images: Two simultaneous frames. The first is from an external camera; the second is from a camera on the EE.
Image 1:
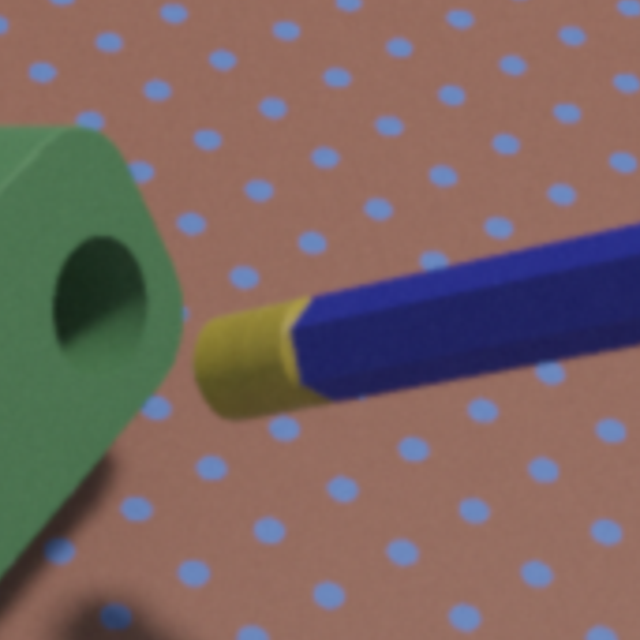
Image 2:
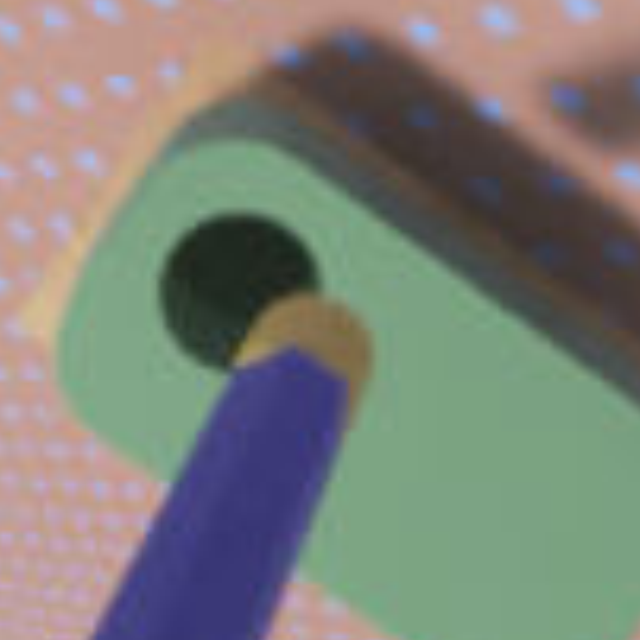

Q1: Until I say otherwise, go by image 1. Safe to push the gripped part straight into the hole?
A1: Not yet. Tilt the gripped part's back end 11° down in the image and 4° farther from the camera, pivoting on its leading end. Move the gripped part 6.1 mm up in the image and 2.9 mm farther from the camera. Then push it straight in.
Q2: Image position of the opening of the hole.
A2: (100, 307)
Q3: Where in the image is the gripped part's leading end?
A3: (223, 370)
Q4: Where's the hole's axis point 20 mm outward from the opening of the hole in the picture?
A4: (245, 313)
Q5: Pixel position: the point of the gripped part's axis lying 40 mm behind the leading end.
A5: (536, 306)
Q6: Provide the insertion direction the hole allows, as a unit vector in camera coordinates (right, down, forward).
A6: [-0.76, -0.03, 0.65]
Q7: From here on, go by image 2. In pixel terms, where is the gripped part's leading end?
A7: (313, 351)
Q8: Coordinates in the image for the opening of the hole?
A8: (240, 294)
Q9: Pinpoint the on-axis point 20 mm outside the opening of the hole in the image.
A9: (238, 338)
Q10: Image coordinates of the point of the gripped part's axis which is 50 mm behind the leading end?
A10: (204, 590)
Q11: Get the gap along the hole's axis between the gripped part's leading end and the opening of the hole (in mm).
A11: 19.7 mm
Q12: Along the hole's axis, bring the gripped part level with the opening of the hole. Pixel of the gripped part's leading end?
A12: (310, 307)
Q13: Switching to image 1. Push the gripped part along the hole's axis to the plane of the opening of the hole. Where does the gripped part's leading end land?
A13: (80, 362)
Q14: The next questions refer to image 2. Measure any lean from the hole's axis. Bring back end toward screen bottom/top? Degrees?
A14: Toward screen top, 7°
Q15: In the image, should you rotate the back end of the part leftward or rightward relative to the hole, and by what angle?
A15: Rightward, 10°
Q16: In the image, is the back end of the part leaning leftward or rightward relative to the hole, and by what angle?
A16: Leftward, 10°
